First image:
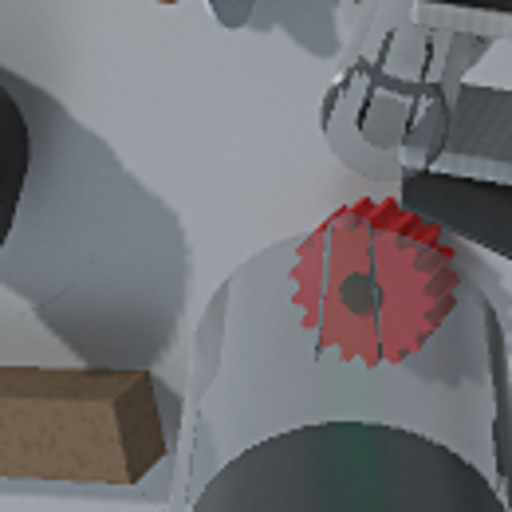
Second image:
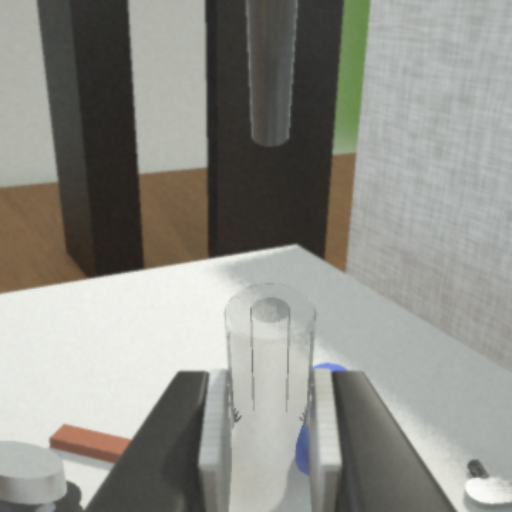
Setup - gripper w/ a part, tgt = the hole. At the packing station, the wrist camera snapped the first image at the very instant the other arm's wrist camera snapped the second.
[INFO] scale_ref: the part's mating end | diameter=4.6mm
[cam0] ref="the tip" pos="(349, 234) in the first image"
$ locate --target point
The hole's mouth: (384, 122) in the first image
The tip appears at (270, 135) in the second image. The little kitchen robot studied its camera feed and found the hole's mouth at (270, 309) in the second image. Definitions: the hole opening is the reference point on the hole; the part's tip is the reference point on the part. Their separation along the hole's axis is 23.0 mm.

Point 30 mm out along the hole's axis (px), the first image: (336, 275)
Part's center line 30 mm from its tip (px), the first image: (348, 436)
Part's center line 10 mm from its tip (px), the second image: (271, 37)
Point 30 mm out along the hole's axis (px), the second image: (270, 64)
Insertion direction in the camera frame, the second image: [0.00, 0.73, 0.69]
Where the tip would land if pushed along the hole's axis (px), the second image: (270, 309)
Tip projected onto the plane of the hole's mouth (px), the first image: (384, 122)
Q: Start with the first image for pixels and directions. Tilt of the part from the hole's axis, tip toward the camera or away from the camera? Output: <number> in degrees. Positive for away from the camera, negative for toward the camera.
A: 2
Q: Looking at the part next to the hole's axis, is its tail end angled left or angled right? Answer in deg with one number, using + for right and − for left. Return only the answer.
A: 7
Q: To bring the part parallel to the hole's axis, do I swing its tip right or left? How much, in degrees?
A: Right, 7°
